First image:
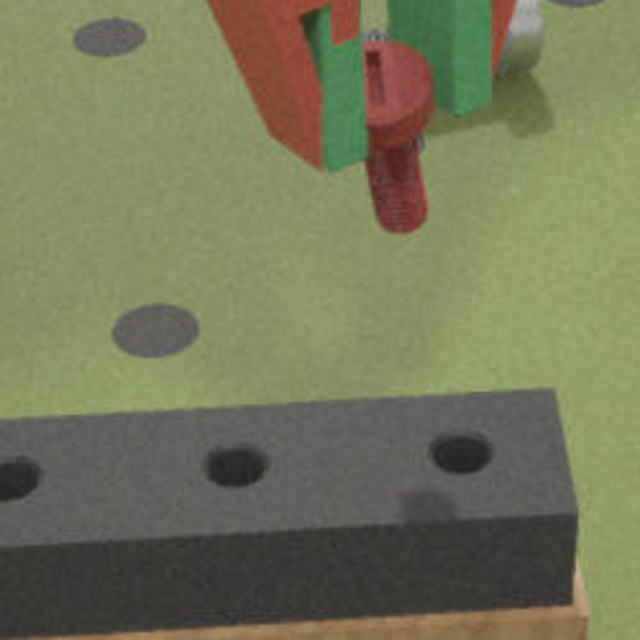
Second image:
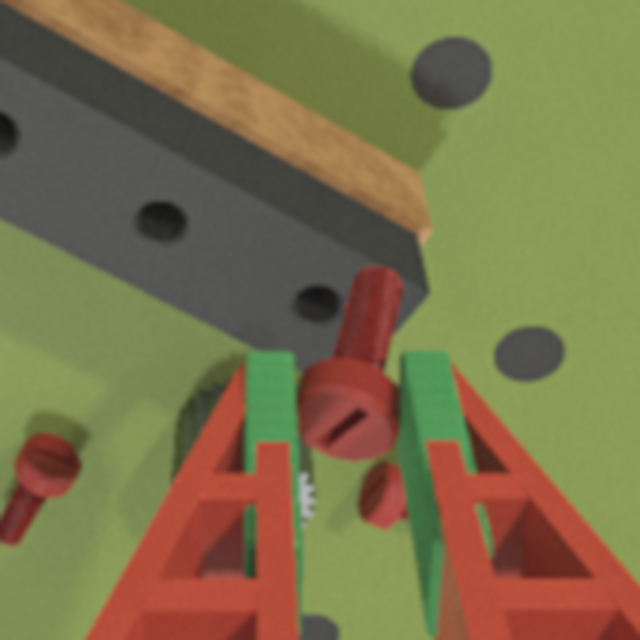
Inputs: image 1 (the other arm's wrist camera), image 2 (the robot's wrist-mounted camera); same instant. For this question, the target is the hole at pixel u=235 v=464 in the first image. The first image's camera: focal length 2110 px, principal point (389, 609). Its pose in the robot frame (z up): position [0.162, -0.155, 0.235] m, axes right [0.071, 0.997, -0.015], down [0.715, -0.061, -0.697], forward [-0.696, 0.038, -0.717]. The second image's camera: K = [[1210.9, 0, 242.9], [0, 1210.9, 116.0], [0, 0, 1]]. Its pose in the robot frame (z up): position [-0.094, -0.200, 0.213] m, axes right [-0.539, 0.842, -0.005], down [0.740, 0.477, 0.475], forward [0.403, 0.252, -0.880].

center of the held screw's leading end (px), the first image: (402, 214)
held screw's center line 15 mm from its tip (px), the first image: (384, 123)
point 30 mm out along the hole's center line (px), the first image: (215, 242)
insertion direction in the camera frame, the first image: [0.01, 0.70, 0.72]
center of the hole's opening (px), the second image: (161, 223)
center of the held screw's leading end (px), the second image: (378, 283)
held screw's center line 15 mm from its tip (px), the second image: (354, 379)
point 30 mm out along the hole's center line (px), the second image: (143, 373)
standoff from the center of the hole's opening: 19.2 mm
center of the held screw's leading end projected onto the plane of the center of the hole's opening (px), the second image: (364, 195)
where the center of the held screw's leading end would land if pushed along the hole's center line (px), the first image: (404, 351)
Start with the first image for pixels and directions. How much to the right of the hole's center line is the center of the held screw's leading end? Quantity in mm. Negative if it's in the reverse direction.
19.8
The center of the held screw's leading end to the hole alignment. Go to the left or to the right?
left
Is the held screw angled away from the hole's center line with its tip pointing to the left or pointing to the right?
right
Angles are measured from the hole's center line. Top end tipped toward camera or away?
toward
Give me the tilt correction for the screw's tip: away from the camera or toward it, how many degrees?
Toward the camera, 15°
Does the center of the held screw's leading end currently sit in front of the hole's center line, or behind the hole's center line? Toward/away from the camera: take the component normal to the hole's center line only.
behind
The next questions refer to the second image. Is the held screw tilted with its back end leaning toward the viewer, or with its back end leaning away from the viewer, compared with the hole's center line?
away
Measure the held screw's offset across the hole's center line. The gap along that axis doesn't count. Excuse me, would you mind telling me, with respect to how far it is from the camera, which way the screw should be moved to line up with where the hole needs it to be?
Farther from the camera
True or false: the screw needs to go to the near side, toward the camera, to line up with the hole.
False
